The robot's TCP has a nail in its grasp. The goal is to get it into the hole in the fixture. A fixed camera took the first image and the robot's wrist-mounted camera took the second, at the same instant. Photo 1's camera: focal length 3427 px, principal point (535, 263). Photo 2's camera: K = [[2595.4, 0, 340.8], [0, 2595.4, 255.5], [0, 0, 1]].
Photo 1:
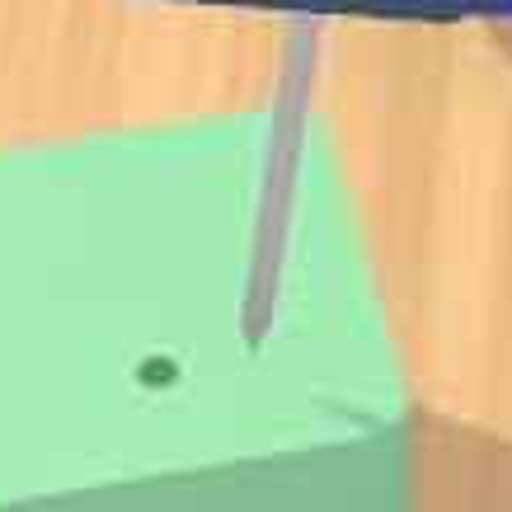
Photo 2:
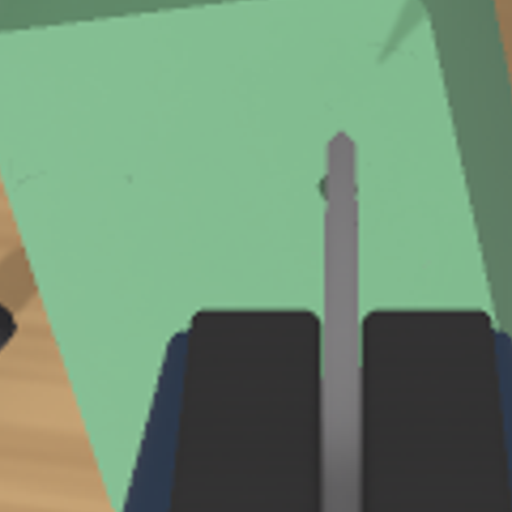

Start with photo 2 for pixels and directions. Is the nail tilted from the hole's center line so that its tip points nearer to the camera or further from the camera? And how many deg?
further, 10 degrees
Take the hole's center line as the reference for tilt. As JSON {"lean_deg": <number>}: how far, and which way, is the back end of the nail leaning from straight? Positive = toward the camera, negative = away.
{"lean_deg": 10}
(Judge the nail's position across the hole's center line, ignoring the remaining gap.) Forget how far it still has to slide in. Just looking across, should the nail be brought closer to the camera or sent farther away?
farther away
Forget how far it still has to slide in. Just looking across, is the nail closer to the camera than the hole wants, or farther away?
closer
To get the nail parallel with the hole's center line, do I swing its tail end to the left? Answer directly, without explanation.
yes
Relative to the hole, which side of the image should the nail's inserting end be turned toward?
Right
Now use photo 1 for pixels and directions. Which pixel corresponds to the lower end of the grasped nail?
(251, 349)
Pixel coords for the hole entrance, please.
(158, 372)
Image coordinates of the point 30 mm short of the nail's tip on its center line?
(295, 69)
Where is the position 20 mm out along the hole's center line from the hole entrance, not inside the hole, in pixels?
(136, 169)
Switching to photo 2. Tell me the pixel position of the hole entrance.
(338, 188)
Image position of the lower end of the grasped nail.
(341, 131)
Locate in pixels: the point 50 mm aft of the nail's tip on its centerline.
(341, 500)
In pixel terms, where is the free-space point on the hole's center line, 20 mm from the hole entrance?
(305, 349)
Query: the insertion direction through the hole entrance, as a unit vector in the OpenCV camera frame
[0.11, -0.57, 0.81]
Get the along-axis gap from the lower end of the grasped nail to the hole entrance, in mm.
2.7 mm
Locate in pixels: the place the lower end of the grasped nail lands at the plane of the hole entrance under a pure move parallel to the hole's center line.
(345, 111)
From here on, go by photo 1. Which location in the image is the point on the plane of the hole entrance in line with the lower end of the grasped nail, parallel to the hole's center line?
(253, 375)
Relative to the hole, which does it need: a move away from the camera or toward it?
away
